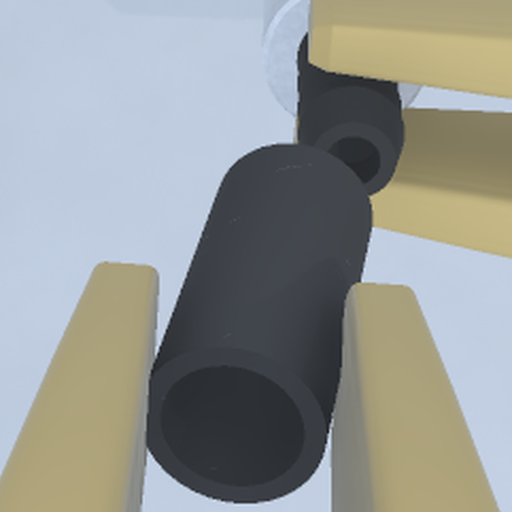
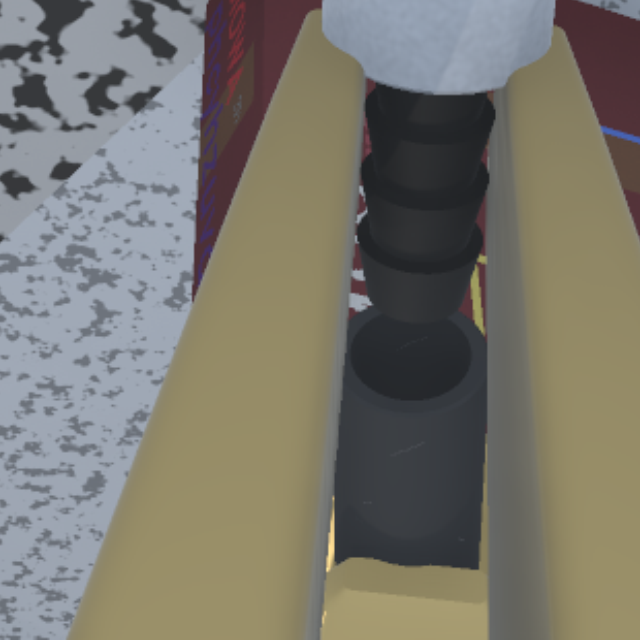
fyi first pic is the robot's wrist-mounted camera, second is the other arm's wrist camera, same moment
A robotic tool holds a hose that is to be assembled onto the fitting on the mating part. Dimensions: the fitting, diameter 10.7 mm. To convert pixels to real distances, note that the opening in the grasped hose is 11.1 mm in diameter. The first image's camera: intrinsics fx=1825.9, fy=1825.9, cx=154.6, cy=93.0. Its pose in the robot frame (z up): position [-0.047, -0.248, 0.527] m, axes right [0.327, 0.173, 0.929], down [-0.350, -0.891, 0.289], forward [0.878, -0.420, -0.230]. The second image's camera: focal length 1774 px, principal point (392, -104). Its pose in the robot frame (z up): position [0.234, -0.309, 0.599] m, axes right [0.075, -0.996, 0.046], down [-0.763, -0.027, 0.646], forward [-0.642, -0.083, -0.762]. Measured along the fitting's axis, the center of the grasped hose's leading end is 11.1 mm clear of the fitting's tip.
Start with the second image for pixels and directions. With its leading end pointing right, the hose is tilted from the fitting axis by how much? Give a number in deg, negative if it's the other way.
-2
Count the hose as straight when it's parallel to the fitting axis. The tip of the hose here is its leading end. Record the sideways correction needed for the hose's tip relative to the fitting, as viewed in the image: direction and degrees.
Right, 2°
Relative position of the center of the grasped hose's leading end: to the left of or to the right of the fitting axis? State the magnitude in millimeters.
0.0 mm
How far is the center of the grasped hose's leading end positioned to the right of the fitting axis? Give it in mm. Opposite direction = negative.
0.0
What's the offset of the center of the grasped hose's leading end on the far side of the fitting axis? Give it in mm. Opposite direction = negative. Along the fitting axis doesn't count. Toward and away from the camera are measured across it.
5.7
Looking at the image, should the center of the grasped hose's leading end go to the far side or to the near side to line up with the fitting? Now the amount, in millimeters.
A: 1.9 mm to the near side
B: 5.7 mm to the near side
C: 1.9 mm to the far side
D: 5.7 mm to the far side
B
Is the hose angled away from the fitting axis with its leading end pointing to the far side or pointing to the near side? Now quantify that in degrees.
8° to the near side
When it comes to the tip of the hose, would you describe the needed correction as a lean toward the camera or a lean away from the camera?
Away
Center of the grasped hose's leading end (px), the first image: (294, 211)
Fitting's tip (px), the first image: (353, 161)
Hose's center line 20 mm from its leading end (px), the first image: (259, 332)
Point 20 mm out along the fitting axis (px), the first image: (360, 264)
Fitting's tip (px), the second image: (415, 292)
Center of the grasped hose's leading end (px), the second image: (410, 353)
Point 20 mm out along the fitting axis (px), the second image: (401, 473)
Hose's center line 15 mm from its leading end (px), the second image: (408, 464)
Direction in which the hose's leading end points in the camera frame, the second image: [0.01, -0.84, -0.54]
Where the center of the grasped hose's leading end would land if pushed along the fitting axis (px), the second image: (418, 252)
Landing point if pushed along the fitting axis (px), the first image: (293, 157)
